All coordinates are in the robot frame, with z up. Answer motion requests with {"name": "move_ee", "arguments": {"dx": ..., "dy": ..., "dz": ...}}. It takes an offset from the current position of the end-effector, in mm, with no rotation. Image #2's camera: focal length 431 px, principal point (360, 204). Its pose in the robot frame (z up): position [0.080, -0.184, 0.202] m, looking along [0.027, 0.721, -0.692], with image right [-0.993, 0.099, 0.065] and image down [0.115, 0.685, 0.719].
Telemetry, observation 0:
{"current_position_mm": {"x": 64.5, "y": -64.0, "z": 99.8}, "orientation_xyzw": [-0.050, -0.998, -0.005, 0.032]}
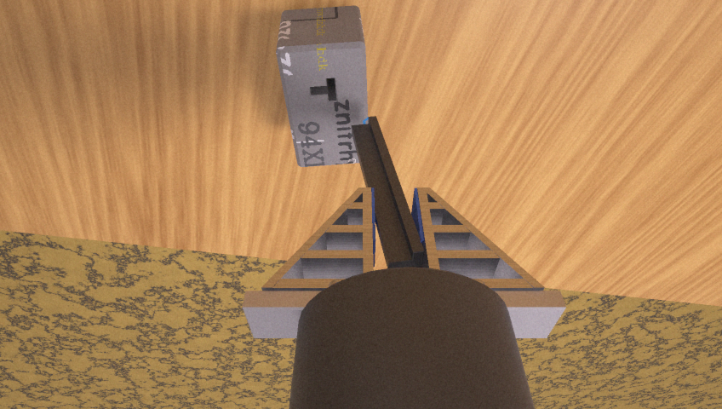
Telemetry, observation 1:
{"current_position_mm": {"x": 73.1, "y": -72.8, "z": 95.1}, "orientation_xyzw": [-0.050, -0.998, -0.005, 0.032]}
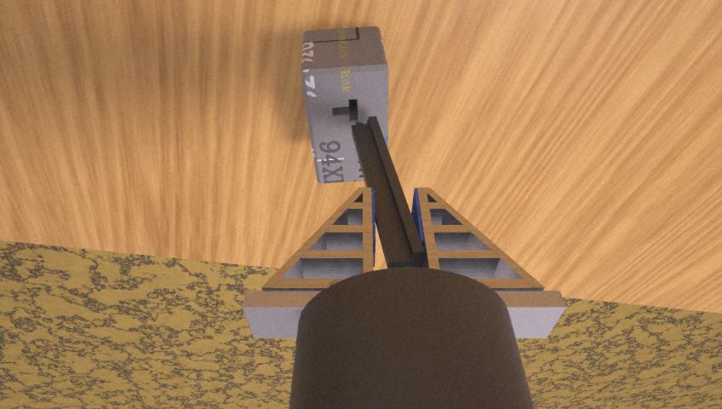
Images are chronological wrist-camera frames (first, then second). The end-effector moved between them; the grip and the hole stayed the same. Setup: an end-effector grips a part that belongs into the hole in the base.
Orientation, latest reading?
[-0.050, -0.998, -0.005, 0.032]
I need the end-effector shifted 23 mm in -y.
{"name": "move_ee", "arguments": {"dx": 0.0, "dy": -23.0, "dz": 0.0}}
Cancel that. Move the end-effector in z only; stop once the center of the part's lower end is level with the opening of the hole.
{"name": "move_ee", "arguments": {"dx": 0.0, "dy": 0.0, "dz": -6.7}}
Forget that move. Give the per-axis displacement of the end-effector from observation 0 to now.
{"x": 8.6, "y": -8.8, "z": -4.7}
